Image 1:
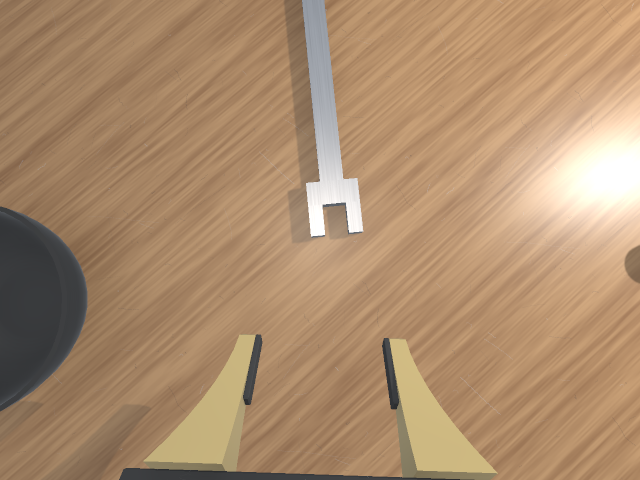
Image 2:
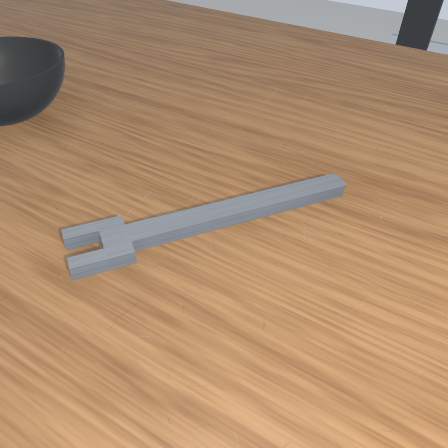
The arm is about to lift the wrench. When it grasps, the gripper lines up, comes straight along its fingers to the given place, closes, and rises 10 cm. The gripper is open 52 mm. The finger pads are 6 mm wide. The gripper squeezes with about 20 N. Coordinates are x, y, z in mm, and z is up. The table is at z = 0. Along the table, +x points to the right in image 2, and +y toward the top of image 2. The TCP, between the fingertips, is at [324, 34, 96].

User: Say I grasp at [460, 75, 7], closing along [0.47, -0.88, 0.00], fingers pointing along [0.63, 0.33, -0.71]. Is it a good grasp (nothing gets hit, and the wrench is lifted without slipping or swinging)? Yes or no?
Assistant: Yes
